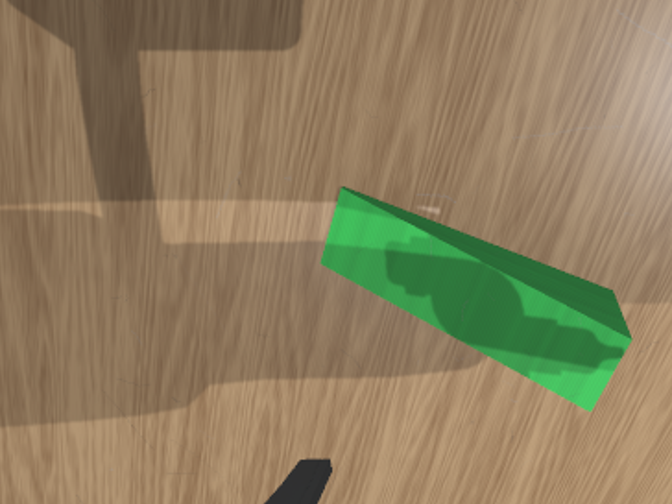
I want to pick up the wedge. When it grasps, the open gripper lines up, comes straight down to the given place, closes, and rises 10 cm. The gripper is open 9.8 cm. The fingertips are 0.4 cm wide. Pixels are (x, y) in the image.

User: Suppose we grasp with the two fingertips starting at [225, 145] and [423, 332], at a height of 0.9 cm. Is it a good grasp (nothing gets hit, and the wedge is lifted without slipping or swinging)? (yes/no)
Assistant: no
